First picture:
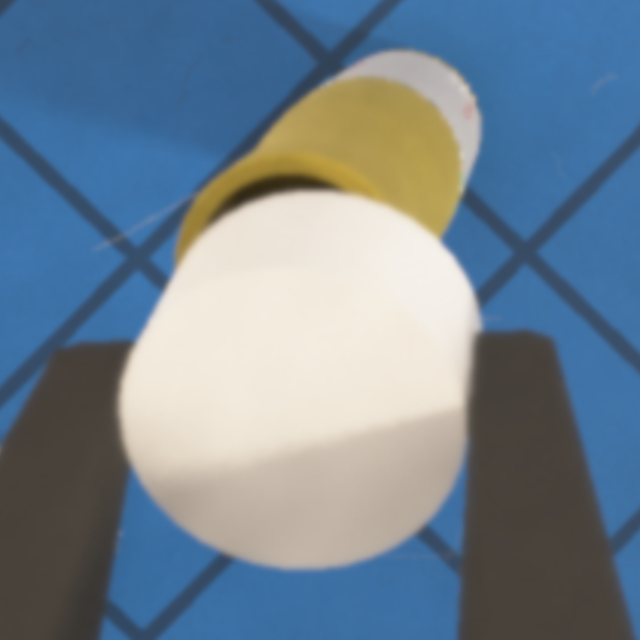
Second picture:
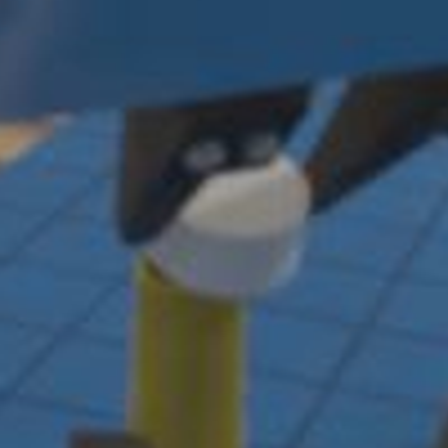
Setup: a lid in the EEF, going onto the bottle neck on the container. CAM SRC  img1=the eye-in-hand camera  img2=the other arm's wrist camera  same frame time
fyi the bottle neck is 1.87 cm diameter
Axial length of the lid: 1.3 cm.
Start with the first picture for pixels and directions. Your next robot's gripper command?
Swing the lid's back end 2.7 degrees to the right and 16.7 degrees toward the top of the picture, pivoting on its leading end. Shift the lid 3.4 mm to the left and 4.4 mm toward the top of the picture. Then slide it straight on.

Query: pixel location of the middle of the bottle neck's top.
[289, 267]

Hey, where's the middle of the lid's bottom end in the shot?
[324, 333]

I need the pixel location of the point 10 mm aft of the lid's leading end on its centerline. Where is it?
[300, 403]

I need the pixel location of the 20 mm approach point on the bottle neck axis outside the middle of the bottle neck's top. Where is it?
[244, 323]

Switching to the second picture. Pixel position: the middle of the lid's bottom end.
[222, 247]

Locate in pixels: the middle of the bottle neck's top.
[191, 266]

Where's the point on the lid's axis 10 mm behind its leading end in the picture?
[230, 199]

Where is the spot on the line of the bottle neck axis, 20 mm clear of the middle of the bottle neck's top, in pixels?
[196, 152]

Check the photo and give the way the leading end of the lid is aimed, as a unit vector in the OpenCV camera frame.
[-0.14, 0.82, 0.56]

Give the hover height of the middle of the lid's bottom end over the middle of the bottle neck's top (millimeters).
4.7 mm

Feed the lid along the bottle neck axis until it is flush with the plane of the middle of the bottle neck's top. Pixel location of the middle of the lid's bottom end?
[221, 273]

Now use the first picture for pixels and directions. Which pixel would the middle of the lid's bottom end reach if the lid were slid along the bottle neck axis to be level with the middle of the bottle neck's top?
[332, 320]

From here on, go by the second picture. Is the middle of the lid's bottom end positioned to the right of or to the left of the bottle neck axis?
Right

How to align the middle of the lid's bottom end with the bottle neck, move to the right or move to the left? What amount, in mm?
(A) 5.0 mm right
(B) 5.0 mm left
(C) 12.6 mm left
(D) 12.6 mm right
B
